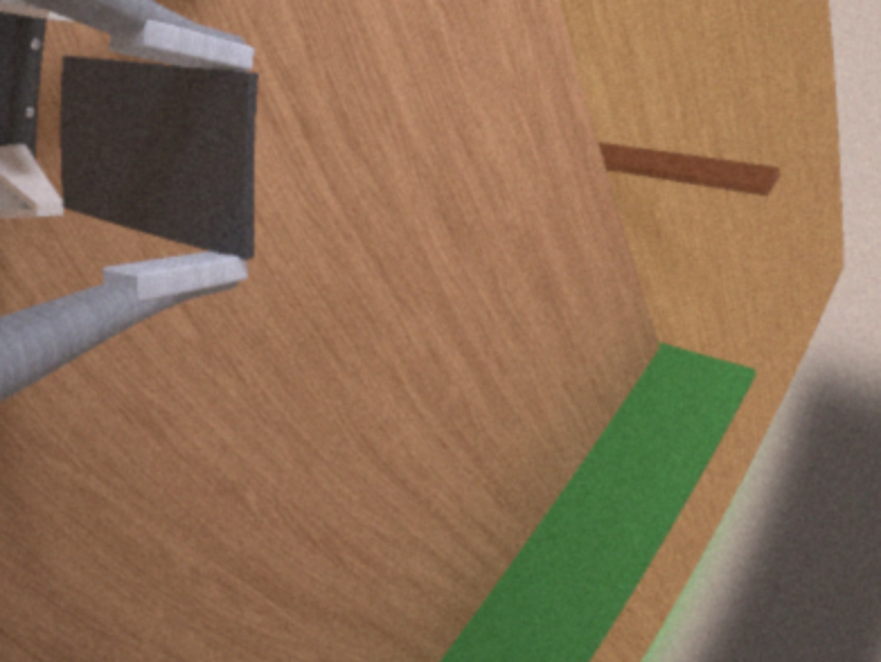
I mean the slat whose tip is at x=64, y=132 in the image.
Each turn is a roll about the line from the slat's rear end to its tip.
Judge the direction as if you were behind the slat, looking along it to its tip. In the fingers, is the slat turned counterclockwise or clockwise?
counterclockwise
